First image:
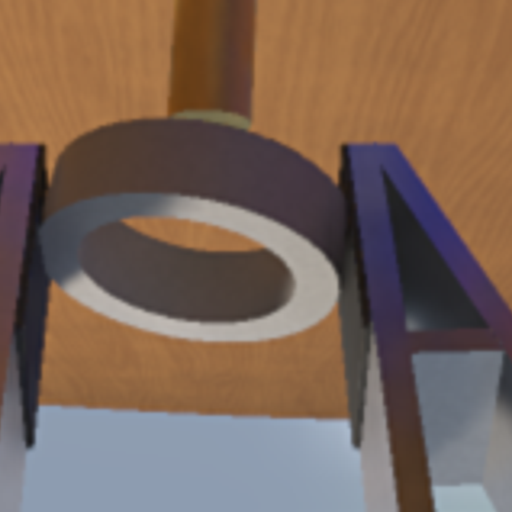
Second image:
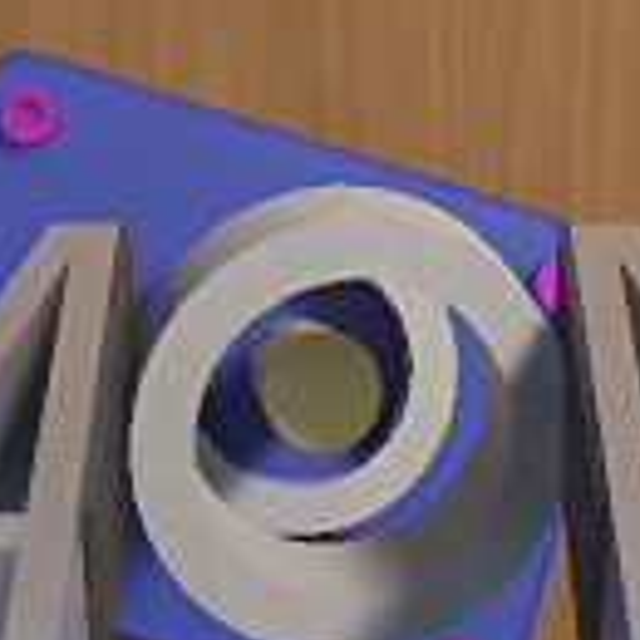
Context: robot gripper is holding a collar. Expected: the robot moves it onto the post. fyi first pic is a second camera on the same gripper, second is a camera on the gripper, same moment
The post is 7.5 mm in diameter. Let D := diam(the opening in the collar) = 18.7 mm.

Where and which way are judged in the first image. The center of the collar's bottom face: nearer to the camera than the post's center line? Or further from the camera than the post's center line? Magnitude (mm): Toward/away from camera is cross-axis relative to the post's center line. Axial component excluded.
0.1 mm further
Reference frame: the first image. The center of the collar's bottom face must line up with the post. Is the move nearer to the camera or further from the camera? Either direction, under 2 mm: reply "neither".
neither
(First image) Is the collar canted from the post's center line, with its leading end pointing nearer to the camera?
No
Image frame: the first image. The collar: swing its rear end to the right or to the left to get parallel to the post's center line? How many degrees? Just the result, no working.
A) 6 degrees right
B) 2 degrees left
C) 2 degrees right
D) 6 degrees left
A
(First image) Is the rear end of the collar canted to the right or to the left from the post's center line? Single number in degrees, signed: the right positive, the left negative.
-6
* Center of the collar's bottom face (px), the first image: (200, 198)
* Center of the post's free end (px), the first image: (209, 122)
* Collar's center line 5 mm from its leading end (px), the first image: (190, 248)
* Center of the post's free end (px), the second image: (322, 391)
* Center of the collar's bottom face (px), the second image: (334, 394)
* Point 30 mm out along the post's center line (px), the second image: (348, 416)
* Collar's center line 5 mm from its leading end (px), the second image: (348, 422)
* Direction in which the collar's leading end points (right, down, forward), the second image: [-0.16, -0.07, 0.98]
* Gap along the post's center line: 6.9 mm
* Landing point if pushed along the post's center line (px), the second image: (329, 389)
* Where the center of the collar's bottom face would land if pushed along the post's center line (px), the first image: (204, 122)
